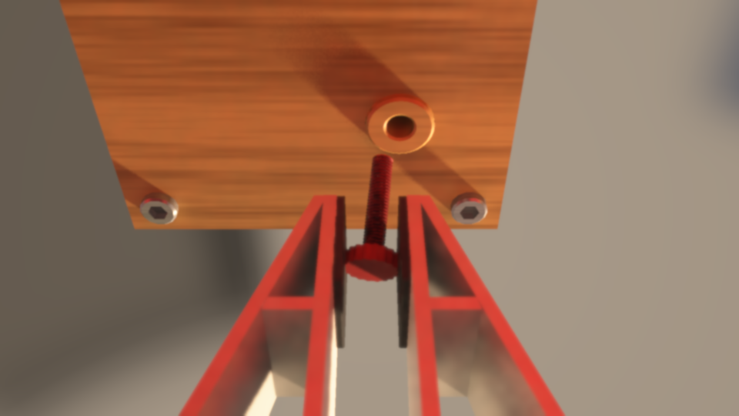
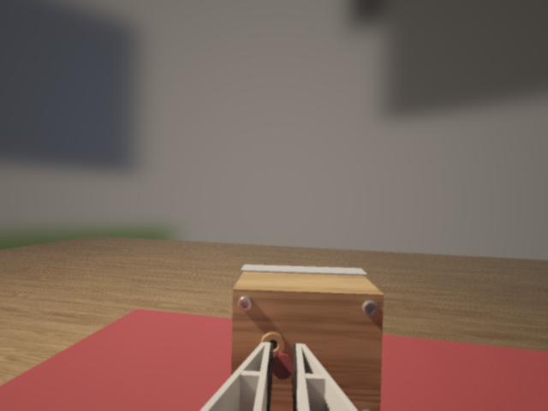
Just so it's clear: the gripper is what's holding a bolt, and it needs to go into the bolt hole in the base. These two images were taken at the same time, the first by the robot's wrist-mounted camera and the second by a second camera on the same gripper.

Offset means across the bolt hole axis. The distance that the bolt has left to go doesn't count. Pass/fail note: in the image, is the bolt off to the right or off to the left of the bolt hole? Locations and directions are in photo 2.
Off to the right

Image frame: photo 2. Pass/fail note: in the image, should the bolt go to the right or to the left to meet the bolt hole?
To the left

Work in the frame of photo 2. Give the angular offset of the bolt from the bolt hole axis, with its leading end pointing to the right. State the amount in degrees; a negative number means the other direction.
-5

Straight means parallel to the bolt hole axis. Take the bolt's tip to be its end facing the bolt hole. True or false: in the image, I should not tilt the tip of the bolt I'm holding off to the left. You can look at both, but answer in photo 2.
True

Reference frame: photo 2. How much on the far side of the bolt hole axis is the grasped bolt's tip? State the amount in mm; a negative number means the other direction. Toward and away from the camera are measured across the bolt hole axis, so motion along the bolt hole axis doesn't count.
-0.4

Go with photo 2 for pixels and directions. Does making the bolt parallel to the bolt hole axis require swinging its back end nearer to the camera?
No

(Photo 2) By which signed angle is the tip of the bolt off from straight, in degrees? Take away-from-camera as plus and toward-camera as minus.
+19°

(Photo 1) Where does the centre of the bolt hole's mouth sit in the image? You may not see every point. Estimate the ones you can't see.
(400, 128)

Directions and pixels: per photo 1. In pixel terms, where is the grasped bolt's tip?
(382, 159)

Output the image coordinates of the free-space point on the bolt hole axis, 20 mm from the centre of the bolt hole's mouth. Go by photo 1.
(404, 222)

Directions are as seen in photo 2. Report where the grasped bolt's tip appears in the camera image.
(278, 354)

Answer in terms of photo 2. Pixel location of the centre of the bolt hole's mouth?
(272, 345)

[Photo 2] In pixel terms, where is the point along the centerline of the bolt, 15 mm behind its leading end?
(282, 365)

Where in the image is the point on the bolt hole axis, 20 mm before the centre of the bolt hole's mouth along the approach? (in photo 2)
(269, 378)

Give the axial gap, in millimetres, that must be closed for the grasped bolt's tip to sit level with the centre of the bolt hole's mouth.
7.0 mm

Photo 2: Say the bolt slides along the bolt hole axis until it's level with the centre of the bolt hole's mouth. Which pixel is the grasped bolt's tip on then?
(279, 344)

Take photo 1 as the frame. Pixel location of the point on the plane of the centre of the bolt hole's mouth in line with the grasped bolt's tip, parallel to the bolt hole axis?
(382, 129)
